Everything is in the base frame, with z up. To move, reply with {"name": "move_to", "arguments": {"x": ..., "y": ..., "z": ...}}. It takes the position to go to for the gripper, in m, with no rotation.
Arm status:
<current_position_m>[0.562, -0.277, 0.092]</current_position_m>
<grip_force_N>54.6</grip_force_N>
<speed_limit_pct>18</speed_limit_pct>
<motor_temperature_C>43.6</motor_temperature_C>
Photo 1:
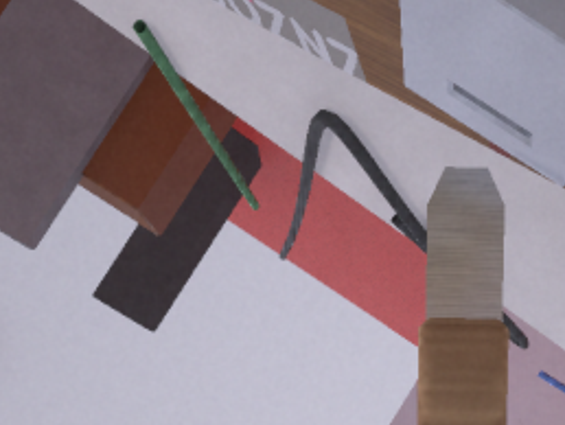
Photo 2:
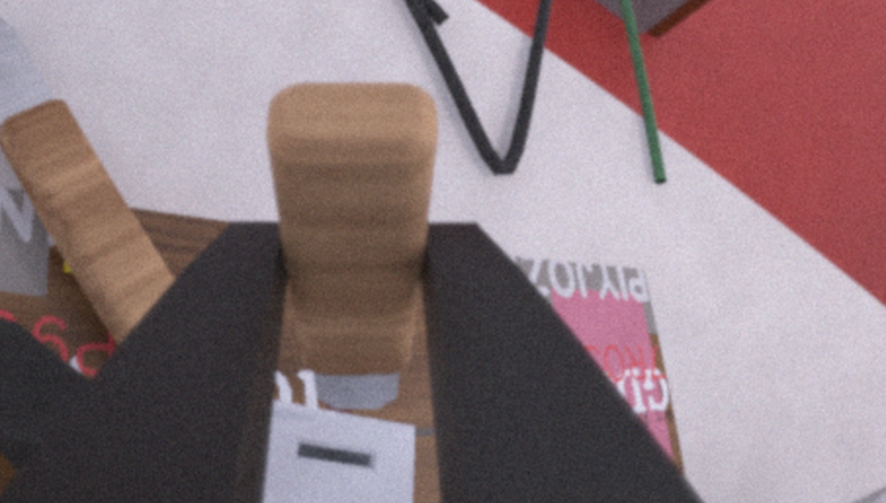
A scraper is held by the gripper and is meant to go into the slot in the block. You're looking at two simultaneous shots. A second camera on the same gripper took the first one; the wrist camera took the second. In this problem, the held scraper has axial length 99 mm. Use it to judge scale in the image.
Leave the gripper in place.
{"name": "move_to", "arguments": {"x": 0.562, "y": -0.277, "z": 0.092}}
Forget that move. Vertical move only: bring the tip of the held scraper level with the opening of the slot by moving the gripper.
{"name": "move_to", "arguments": {"x": 0.562, "y": -0.277, "z": 0.084}}
